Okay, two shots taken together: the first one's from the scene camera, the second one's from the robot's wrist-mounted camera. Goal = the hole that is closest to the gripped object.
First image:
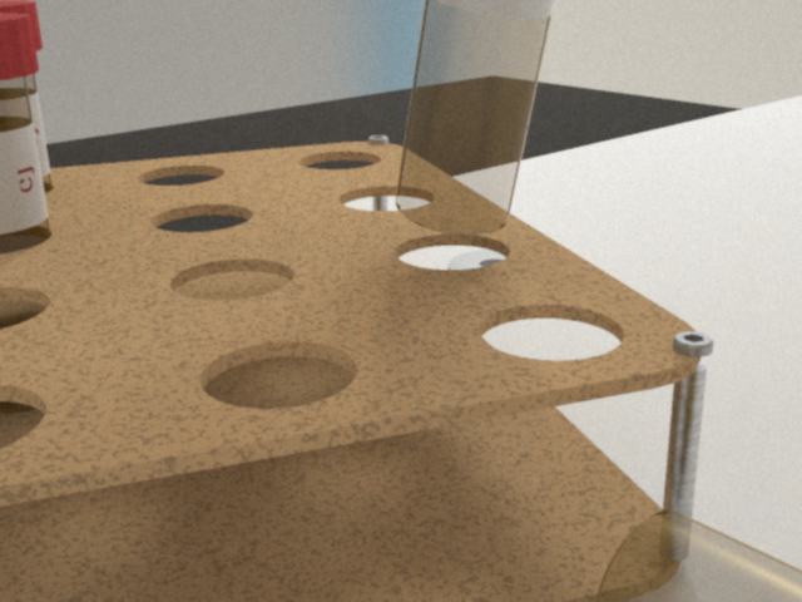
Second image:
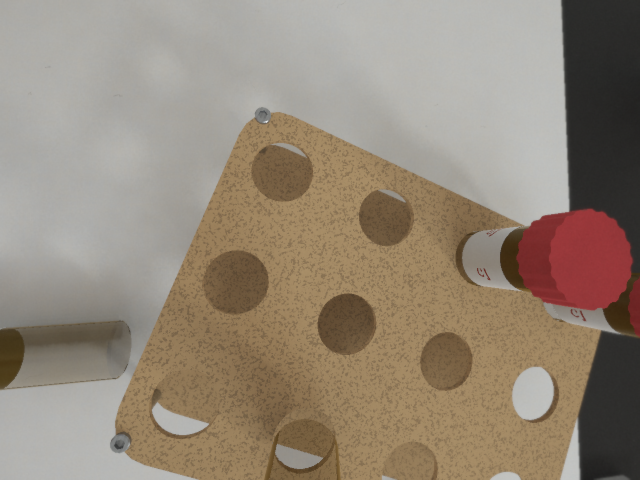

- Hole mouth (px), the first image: (452, 250)
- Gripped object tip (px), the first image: (451, 213)
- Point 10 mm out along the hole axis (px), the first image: (451, 205)
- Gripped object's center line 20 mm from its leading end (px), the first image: (467, 121)
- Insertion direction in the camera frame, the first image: [0.02, 0.93, 0.36]
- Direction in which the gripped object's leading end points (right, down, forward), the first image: [-0.14, 0.88, 0.46]
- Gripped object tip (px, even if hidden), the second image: (305, 450)
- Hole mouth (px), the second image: (304, 440)
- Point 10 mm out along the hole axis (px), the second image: (308, 456)
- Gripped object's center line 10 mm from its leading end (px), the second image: (303, 470)
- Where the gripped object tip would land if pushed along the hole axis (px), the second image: (301, 437)
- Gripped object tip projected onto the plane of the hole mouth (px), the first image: (451, 253)

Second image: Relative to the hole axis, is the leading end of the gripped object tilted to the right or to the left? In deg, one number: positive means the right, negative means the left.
12

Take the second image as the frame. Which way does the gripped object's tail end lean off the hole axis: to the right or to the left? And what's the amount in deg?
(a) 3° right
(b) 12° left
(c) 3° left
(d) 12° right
b

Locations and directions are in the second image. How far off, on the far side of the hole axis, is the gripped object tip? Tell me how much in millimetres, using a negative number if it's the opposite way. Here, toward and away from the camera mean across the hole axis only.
-1.4

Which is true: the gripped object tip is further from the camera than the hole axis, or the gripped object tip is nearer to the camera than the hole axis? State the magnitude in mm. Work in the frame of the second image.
1.4 mm nearer
